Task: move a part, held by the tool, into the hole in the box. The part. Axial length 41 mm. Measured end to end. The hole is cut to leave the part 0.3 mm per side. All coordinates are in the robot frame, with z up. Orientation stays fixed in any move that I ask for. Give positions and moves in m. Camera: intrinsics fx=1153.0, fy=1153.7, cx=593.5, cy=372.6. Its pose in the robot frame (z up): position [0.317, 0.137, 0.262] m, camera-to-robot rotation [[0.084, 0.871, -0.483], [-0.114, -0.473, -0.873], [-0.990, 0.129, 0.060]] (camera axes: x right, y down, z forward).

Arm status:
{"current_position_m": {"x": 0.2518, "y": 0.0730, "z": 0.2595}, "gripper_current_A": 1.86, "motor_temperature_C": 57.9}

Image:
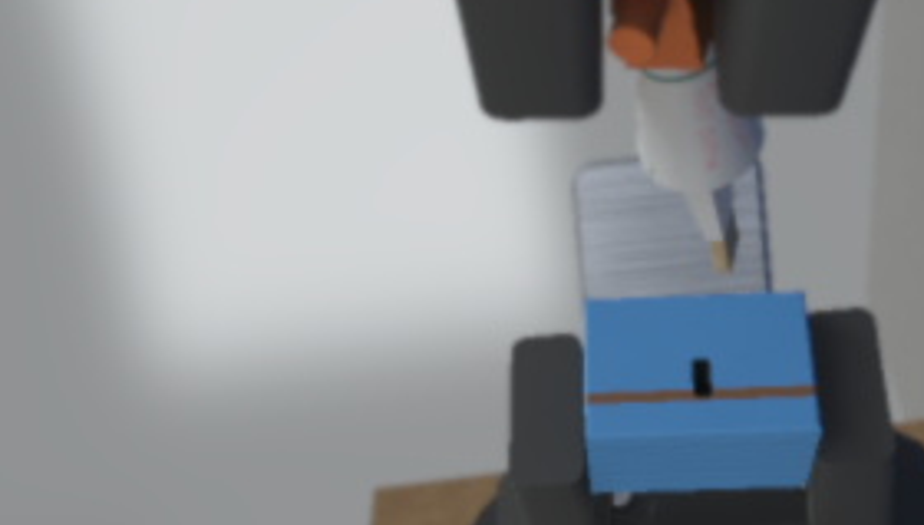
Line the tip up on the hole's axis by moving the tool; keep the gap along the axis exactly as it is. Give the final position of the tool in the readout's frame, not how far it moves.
{"x": 0.2526, "y": 0.0731, "z": 0.2613}
